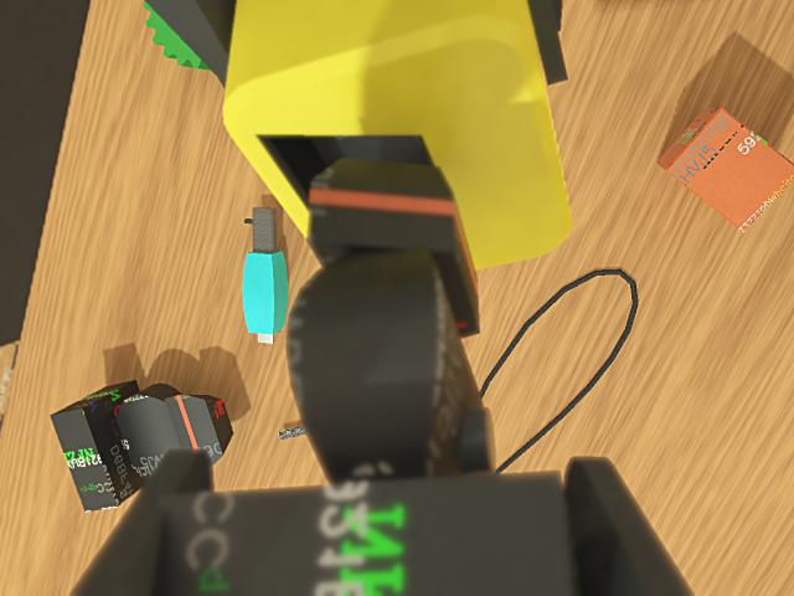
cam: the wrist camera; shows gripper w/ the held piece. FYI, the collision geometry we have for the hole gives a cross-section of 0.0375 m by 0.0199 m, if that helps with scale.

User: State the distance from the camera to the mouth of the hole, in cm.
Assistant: 11.9 cm
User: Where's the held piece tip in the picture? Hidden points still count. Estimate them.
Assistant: x=407, y=206
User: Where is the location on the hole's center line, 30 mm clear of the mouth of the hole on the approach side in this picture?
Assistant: x=381, y=376
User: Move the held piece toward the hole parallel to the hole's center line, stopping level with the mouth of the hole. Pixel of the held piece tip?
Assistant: x=406, y=171
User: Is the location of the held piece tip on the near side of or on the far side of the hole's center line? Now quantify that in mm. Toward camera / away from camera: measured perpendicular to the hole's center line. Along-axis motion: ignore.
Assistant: Near side, 7.3 mm
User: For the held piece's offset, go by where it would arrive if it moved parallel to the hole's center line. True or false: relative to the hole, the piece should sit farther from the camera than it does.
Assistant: True
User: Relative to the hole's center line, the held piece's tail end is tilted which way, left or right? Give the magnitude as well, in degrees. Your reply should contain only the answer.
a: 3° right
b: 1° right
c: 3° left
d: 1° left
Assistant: c
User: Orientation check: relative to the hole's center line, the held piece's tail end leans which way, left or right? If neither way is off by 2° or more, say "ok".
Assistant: Left
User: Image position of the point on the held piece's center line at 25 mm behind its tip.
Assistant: x=406, y=362
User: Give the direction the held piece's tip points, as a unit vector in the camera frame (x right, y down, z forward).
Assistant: [0.01, -0.85, 0.52]
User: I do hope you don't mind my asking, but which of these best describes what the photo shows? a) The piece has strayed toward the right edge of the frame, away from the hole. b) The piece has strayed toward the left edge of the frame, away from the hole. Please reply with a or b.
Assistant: a
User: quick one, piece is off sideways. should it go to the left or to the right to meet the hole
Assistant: to the left
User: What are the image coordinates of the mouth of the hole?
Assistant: x=377, y=203
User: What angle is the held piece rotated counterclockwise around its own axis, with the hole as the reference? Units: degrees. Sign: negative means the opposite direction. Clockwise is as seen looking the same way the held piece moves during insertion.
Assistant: -5
